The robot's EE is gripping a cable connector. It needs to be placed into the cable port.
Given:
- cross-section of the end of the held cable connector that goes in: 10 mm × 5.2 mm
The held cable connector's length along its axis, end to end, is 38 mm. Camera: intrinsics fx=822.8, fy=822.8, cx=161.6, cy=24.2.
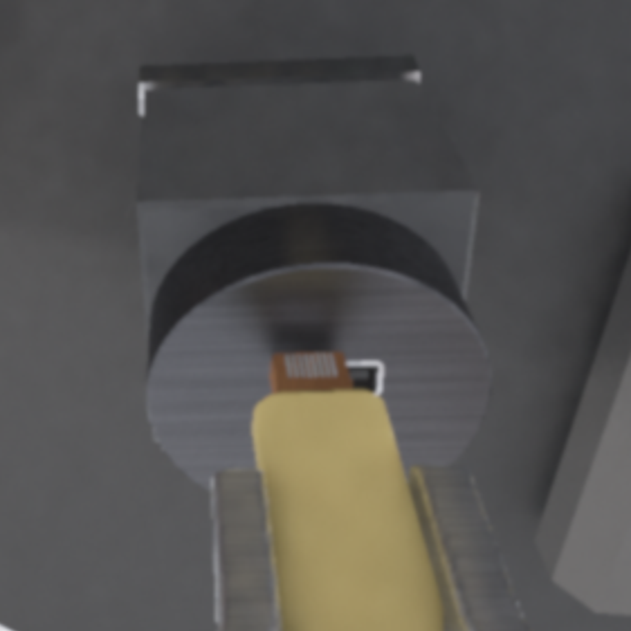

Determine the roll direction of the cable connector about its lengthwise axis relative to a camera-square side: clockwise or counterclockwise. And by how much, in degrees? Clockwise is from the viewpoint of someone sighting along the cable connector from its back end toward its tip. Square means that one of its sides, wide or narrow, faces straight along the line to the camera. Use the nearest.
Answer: clockwise, 12°

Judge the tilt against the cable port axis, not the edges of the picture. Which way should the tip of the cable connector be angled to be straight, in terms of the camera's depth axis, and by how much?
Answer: Away from the camera, 7°

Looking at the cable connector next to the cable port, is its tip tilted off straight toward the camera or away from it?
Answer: Its tip is tilted off toward the camera.

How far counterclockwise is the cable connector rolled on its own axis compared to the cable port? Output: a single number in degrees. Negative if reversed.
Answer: -2

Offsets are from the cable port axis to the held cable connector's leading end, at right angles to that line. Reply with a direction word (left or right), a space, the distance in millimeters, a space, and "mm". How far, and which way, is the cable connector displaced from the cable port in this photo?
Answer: left 4.5 mm

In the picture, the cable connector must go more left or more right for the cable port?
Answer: More right

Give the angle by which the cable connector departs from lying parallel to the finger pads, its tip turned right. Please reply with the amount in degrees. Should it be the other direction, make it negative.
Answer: -2

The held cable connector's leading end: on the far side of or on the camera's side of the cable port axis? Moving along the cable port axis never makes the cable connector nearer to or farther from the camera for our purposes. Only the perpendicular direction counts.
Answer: camera's side

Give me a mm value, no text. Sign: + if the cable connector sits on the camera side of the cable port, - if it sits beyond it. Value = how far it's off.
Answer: 6.7

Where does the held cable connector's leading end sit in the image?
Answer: (306, 363)

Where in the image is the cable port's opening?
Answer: (341, 379)

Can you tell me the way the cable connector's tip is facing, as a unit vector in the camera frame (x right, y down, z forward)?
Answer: [-0.03, -0.51, 0.86]

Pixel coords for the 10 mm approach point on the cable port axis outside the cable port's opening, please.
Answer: (355, 439)

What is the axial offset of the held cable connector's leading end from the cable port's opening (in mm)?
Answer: 2.3 mm

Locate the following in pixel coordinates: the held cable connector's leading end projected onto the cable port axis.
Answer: (344, 392)

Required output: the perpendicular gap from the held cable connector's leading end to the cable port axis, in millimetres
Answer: 8.0 mm
